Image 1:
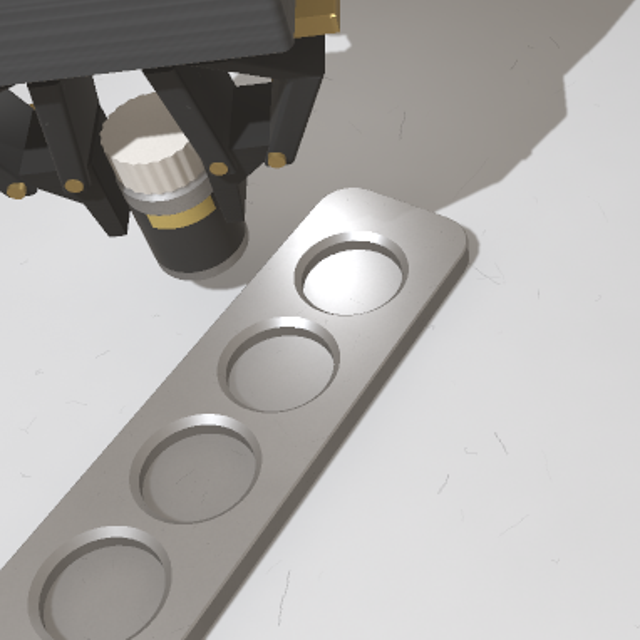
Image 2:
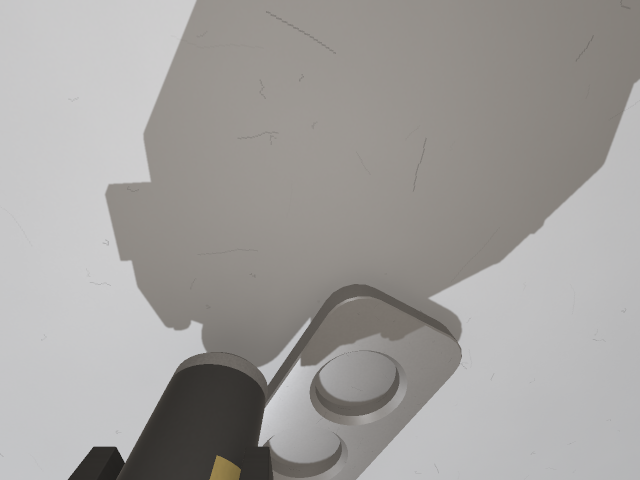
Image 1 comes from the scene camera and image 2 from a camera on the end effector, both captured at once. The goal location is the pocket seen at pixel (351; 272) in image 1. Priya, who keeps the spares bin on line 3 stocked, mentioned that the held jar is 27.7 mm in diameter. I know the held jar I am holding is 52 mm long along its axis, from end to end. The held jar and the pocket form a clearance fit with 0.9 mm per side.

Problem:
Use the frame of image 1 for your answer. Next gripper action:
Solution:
Tilt the held jar's tail end 5° to the right and 4° further from the camera, pivoting on its leading end. Move the held jar 39.8 mm to the right and 19.9 mm nearer to the camera. Then slide it straight in.
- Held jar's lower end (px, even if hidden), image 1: x=204, y=247
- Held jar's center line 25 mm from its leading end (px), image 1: x=179, y=192
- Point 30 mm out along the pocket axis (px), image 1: x=339, y=198
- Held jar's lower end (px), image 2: x=223, y=380
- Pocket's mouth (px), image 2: x=358, y=390
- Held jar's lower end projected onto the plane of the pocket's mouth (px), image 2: x=225, y=371
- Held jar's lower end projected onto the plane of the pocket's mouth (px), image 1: x=206, y=254
